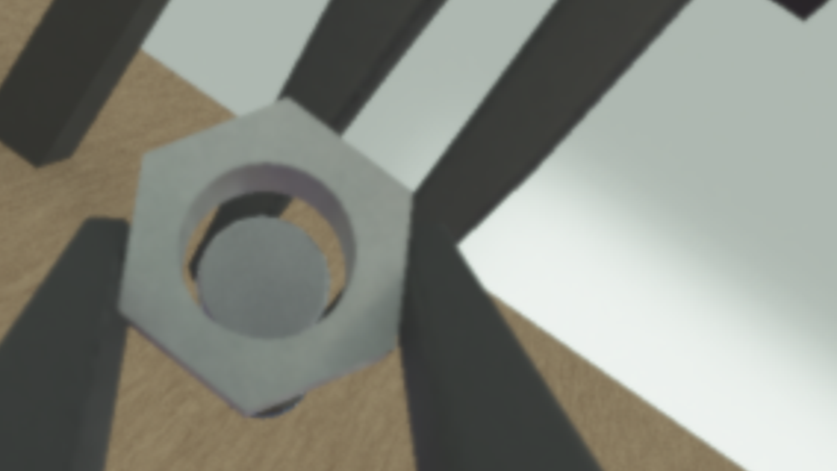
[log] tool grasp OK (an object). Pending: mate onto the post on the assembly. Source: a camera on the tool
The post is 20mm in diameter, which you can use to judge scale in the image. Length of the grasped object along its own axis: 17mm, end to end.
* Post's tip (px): x=263, y=280
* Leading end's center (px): x=264, y=270
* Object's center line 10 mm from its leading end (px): x=265, y=258
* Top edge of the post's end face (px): x=263, y=219
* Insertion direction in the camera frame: [0.02, 0.31, 0.95]
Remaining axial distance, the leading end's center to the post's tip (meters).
Unclear from nearly end-on: roughly 0.0180 to 0.0400 m. A side view would settle it.
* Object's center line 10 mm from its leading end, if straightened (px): x=264, y=256
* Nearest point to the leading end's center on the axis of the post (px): x=264, y=248
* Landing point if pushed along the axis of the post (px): x=263, y=300
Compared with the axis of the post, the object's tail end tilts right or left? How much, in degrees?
1° right
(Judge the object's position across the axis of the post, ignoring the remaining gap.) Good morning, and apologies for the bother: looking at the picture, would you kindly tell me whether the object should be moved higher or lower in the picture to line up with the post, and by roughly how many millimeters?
Higher, by 2.9 mm
